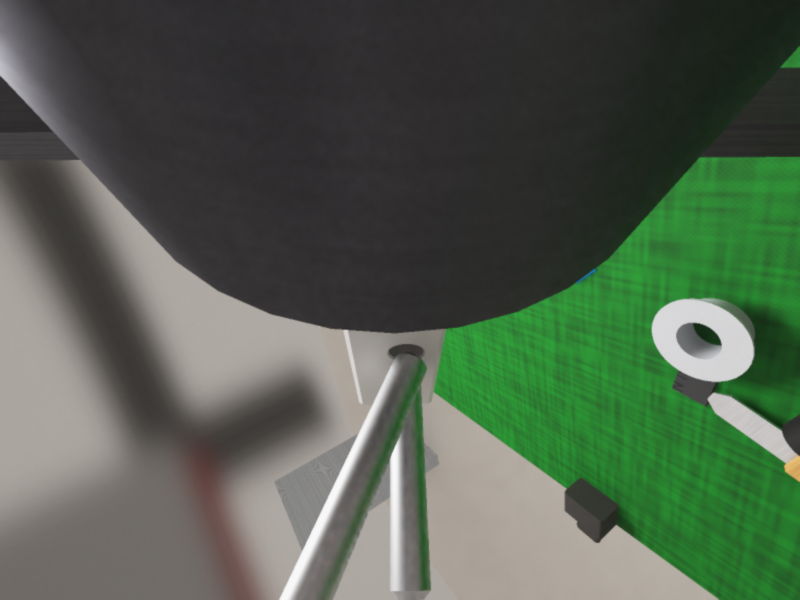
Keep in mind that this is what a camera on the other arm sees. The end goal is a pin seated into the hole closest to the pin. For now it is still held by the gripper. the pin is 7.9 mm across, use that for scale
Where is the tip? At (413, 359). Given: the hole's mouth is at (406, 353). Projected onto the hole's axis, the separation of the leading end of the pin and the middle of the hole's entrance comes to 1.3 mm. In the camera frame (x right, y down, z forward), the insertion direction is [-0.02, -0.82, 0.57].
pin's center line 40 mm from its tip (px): (332, 541)
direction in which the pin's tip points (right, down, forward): [0.38, -0.71, 0.59]
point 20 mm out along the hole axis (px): (408, 439)
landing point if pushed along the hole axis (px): (413, 354)
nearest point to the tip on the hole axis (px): (406, 357)
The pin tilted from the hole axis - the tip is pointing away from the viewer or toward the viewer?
away
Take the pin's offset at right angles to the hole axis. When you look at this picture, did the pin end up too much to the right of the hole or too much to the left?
right
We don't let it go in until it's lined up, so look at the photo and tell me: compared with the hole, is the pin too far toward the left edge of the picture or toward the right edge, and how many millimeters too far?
Toward the right edge, 1.6 mm
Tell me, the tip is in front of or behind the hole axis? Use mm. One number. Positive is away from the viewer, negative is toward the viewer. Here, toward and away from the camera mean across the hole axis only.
+0.8
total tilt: 23 degrees
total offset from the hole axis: 1.8 mm
